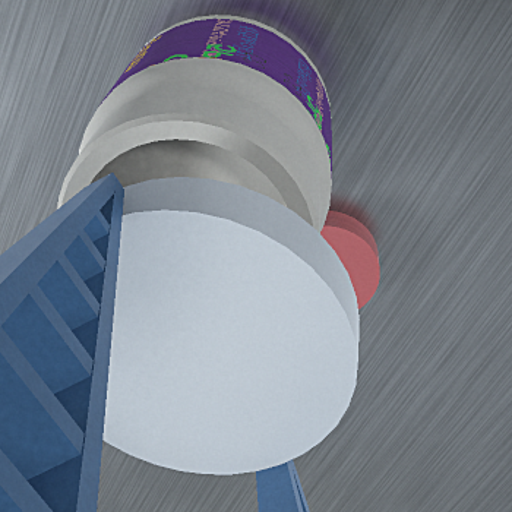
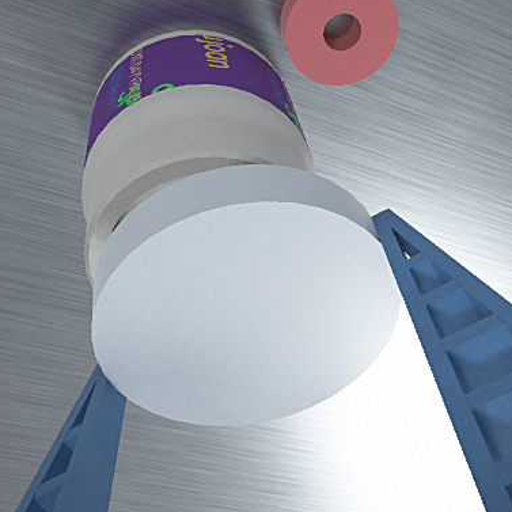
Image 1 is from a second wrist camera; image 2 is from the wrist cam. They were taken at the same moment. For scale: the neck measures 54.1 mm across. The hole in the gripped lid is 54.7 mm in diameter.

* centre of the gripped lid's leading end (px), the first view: (200, 315)
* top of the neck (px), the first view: (185, 240)
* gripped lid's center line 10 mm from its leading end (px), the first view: (189, 349)
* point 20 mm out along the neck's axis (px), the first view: (167, 296)
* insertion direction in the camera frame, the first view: [0.12, -0.47, 0.88]
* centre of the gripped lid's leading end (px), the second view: (242, 284)
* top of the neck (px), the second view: (208, 258)
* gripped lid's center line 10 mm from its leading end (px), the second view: (250, 321)
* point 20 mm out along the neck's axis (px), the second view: (215, 319)
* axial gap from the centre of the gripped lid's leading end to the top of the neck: 17 mm
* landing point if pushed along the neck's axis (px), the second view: (234, 236)
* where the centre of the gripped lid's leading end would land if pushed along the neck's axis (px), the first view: (212, 267)
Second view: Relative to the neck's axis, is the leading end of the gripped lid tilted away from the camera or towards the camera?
towards
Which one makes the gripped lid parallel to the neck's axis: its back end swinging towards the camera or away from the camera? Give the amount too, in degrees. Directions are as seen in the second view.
3 deg towards
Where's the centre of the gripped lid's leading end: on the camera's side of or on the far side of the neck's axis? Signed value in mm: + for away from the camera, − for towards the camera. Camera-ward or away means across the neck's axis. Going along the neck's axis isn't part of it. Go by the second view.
-5
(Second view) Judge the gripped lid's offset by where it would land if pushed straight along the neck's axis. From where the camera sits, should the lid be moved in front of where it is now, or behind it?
behind
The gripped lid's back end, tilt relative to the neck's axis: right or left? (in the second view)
right
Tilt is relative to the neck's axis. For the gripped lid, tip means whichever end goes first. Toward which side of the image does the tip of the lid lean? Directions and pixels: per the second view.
Left
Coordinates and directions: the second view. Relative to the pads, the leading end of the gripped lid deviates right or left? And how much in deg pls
0 deg
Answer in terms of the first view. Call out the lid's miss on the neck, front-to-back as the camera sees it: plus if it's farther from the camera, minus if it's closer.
+5 mm
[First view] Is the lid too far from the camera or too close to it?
Too far from the camera, by 5 mm.
